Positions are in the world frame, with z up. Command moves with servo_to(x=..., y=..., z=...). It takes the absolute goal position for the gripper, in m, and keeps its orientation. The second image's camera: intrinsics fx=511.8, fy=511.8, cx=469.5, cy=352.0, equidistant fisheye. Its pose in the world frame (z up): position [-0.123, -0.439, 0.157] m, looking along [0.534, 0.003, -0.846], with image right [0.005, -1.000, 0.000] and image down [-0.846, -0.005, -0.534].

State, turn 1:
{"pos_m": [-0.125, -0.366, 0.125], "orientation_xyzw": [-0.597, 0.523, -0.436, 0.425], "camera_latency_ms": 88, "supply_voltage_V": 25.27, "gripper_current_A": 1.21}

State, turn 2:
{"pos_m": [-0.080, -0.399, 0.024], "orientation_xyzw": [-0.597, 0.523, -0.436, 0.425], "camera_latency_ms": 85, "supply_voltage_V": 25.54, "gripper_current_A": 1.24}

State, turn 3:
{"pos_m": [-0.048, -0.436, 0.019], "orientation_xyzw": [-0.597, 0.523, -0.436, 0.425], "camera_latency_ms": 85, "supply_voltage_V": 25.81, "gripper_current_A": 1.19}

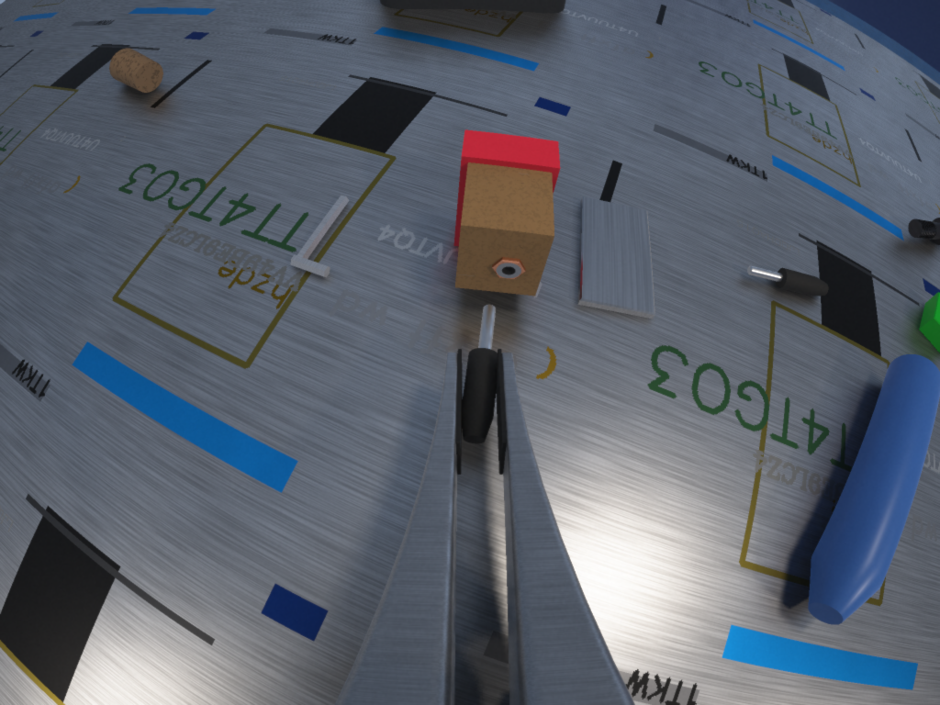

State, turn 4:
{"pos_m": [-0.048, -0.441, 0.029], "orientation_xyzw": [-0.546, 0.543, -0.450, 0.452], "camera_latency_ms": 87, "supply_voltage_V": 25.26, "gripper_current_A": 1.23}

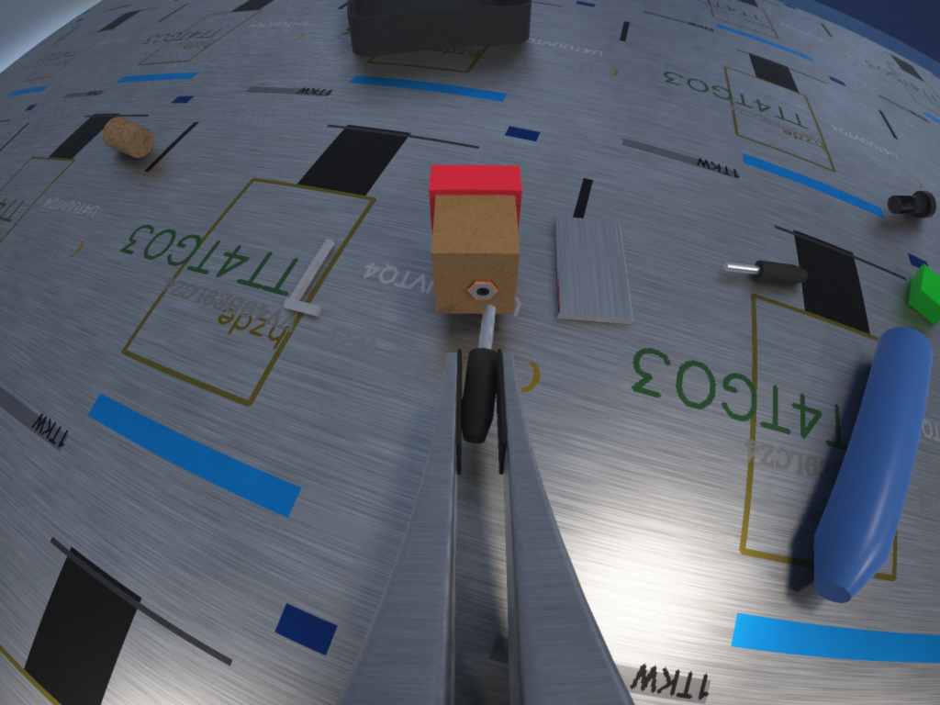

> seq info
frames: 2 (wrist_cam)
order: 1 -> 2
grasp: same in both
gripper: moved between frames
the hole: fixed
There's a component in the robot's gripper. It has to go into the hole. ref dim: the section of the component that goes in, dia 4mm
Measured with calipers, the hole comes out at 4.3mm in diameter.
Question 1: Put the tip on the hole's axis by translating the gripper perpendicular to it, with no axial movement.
servo_to(x=-0.048, y=-0.439, z=0.026)
